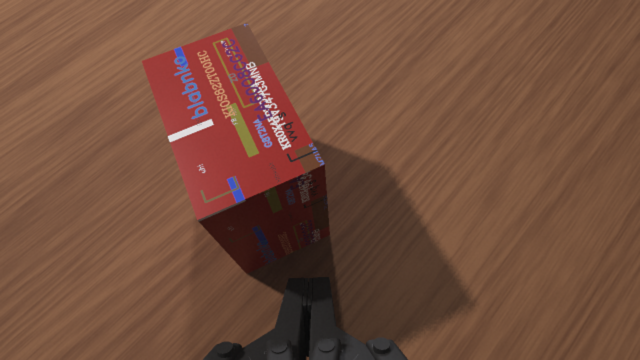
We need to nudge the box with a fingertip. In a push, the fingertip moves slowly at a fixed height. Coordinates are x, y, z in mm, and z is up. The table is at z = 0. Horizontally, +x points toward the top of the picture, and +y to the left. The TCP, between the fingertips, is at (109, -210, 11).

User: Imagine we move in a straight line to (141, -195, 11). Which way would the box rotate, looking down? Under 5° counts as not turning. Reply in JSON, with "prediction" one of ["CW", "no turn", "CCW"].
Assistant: {"prediction": "no turn"}

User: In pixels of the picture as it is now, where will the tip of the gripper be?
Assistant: (274, 222)

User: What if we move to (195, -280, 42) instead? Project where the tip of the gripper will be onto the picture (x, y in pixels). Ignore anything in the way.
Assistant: (486, 59)
